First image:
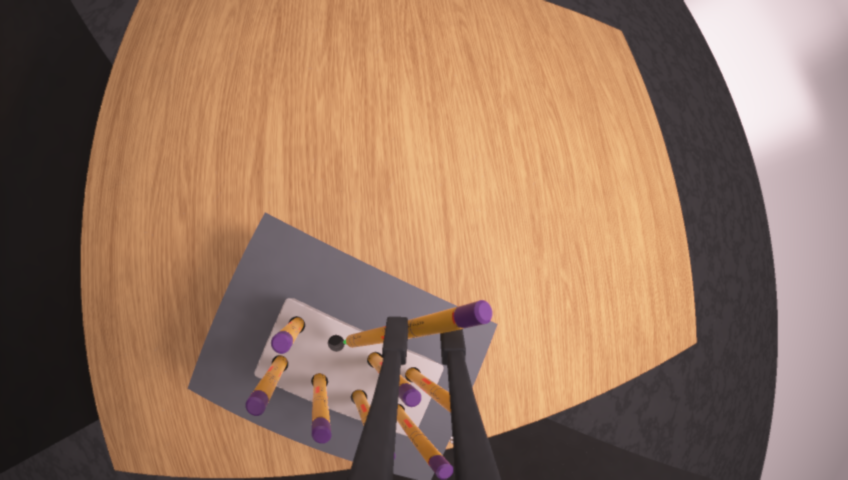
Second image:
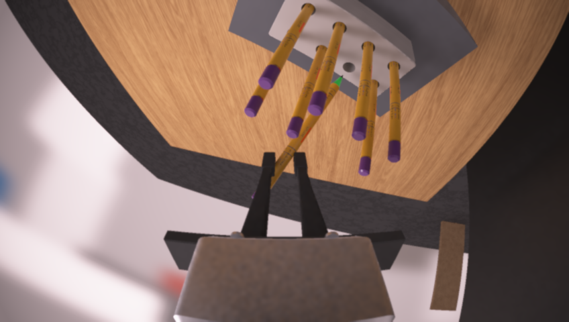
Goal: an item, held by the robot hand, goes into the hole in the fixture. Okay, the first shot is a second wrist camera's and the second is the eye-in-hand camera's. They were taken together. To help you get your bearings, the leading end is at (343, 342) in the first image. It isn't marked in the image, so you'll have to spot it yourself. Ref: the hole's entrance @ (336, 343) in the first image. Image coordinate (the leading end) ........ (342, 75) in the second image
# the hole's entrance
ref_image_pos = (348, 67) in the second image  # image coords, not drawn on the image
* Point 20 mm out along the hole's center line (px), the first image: (337, 347)
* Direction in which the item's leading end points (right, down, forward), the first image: [-0.55, 0.32, 0.77]
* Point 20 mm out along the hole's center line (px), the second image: (346, 81)
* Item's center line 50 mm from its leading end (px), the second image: (312, 118)
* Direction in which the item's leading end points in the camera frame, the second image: [0.55, -0.80, 0.22]
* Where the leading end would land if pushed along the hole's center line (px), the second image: (344, 67)
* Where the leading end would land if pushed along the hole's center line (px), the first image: (342, 340)
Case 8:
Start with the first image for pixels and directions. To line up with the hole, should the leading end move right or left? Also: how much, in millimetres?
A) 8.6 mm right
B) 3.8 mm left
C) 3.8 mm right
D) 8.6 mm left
B
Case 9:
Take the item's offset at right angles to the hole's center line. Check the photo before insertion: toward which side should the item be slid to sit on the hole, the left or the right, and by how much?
The left, 3.8 mm
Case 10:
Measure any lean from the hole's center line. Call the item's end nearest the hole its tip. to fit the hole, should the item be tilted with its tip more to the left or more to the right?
right
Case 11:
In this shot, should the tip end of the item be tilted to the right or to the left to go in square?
It should be tilted to the right.
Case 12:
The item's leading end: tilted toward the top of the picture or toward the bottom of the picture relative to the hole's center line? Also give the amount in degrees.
Down, 11°
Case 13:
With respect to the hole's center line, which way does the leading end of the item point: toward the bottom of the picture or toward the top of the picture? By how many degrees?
Down, 11°
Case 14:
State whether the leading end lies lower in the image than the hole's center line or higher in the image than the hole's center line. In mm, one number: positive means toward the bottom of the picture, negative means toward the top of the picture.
-1.8
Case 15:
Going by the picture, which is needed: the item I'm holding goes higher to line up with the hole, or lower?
lower
